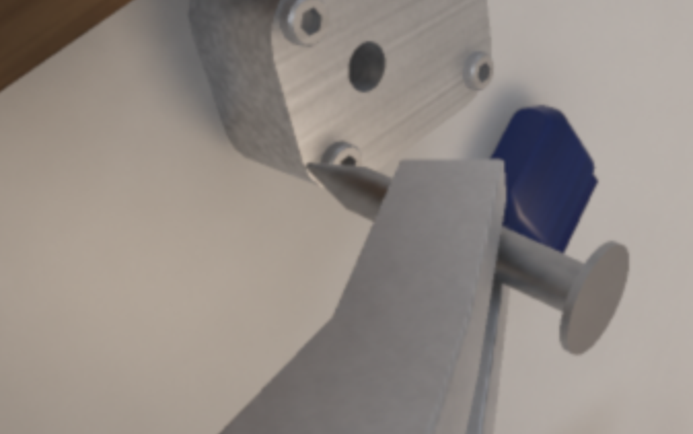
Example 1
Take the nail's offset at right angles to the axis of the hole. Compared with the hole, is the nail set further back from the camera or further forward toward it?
Further forward

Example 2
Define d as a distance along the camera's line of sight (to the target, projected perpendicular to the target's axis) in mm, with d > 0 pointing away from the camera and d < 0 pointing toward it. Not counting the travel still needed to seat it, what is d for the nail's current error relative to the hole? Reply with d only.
-13.1

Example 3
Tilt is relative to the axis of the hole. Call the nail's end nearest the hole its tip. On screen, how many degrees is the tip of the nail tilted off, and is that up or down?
4°, up

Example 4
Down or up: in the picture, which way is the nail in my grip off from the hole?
down

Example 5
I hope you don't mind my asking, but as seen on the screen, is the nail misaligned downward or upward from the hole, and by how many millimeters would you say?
Downward, 15.2 mm

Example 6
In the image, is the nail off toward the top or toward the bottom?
Bottom
